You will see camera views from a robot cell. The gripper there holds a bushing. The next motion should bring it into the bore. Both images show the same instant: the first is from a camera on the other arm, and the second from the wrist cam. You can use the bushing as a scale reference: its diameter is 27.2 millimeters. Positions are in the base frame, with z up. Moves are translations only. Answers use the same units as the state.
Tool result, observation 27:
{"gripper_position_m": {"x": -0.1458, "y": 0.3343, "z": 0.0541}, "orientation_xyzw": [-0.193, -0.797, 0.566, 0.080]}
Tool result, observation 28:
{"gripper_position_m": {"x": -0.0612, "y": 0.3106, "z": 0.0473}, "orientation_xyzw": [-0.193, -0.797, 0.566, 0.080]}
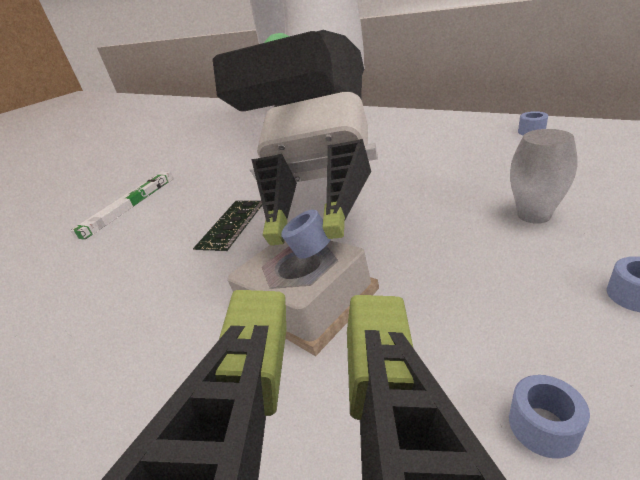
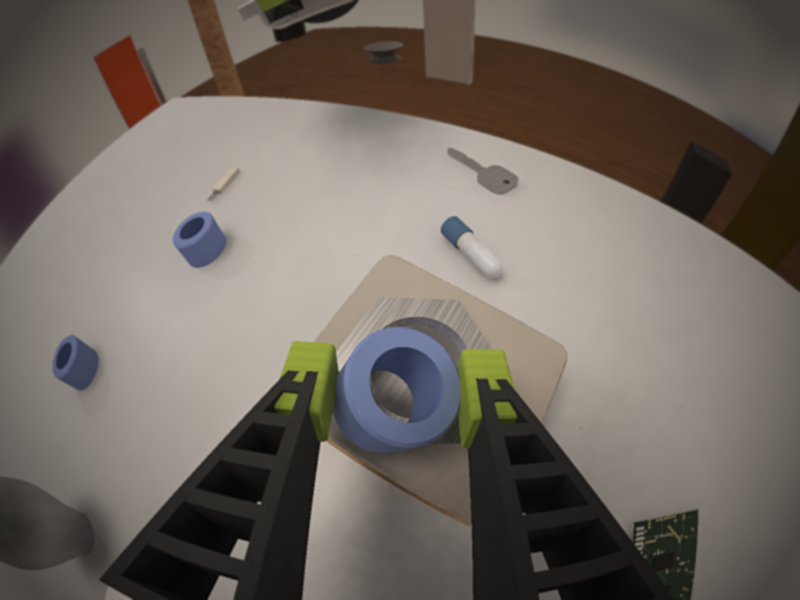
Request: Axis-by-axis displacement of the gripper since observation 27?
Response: {"x": 0.0846, "y": -0.0237, "z": -0.0068}
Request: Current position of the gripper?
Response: {"x": -0.0612, "y": 0.3106, "z": 0.0473}
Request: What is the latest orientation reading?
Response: [-0.193, -0.797, 0.566, 0.080]
